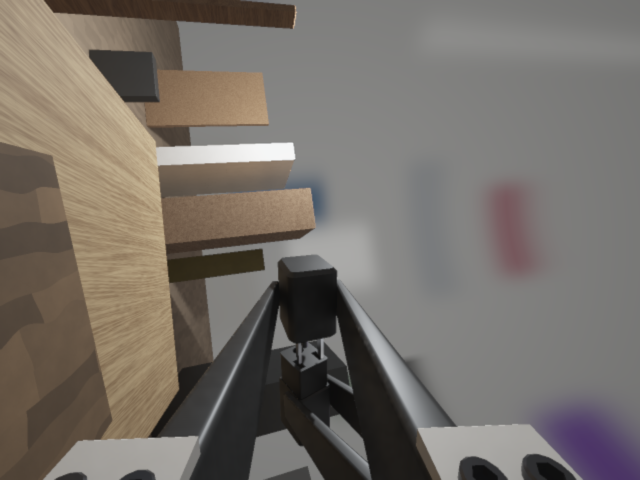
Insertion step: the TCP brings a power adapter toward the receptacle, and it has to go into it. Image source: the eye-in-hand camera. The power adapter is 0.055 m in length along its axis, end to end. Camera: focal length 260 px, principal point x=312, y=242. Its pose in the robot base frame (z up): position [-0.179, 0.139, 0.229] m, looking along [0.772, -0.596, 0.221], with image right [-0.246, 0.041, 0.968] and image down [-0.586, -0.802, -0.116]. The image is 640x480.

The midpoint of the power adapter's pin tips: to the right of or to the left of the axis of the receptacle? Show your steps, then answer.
Leading end at x=307, y=352, receptacle at x=303, y=355
Gap along the axis ≈ 3.1 mm
Pushed straight in, it lands at x=307, y=357
Its miss has a component of 3.5 px to the right
Scale that way ≈ 1.71 px/mm
Offset = 3.5 / 1.71 = 2.0 mm
=> Right
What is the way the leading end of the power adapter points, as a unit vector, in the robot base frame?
[-0.40, -0.92, -0.06]
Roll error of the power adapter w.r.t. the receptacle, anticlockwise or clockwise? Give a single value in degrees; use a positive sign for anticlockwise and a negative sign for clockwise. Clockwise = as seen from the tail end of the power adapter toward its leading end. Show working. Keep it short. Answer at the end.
Across its leading end, its midline runs from x=295, y=354 to x=318, y=349
Matched to the receptacle, that would run from x=296, y=357 to x=316, y=347
So it's rolled about 18° clockwise
=> -18
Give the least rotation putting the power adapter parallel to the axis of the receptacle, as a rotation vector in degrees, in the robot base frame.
[0, 0, -2]
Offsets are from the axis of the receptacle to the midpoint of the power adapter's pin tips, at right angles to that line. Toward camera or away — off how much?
2.0 mm toward the camera.
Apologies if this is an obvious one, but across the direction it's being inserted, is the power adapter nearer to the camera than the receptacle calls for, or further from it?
nearer
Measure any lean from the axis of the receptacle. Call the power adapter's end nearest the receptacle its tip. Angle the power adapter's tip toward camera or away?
toward
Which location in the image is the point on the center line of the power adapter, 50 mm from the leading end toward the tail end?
x=305, y=270
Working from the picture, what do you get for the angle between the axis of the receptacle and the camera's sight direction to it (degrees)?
55 degrees
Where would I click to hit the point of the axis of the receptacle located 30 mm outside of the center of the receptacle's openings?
x=302, y=307
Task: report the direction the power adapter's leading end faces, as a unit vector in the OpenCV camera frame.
[0.01, 0.97, 0.23]
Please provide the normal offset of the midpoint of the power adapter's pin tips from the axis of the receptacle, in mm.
2.9 mm
